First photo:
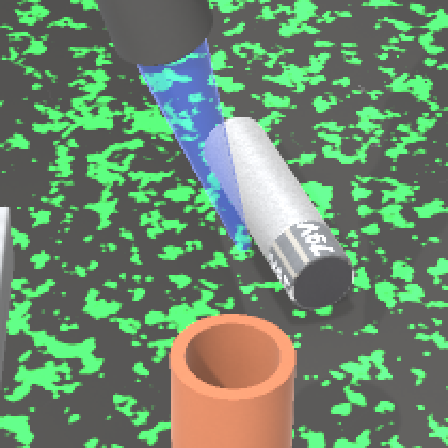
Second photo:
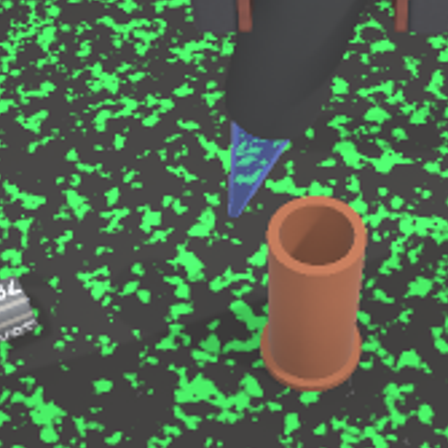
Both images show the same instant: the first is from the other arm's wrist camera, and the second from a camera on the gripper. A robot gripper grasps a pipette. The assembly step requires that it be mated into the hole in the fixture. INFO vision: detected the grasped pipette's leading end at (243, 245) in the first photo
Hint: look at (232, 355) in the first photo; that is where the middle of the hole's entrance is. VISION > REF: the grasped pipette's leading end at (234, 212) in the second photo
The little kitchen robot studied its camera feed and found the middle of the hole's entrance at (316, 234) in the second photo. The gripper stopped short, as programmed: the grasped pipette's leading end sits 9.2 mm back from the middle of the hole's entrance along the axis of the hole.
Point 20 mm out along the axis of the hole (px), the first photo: (234, 259)
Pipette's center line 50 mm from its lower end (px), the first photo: (157, 13)
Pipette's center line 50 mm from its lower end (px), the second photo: (275, 87)
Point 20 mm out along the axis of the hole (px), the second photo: (320, 173)
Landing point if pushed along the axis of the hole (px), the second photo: (235, 238)
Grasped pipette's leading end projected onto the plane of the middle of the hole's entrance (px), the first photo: (242, 288)
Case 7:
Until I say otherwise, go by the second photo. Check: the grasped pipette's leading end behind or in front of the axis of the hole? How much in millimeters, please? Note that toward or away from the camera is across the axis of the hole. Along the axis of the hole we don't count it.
In front, 1.2 mm
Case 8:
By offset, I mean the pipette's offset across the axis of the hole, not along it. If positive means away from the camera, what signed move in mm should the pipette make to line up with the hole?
+1.2 mm
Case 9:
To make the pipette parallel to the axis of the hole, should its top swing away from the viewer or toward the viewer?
Away
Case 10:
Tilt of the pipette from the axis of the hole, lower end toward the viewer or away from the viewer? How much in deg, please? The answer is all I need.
Away, 14.0 degrees
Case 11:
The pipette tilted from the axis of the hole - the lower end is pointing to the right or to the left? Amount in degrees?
Left, 9.2 degrees
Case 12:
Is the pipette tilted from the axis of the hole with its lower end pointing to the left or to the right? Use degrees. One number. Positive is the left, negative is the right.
9.2
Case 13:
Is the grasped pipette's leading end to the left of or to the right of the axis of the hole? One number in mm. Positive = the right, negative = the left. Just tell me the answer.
-16.3
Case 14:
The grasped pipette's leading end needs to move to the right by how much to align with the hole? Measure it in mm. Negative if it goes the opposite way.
16.3
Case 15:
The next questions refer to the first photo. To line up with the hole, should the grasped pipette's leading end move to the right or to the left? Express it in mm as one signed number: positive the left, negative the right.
1.4
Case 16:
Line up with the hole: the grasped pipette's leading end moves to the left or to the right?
Left
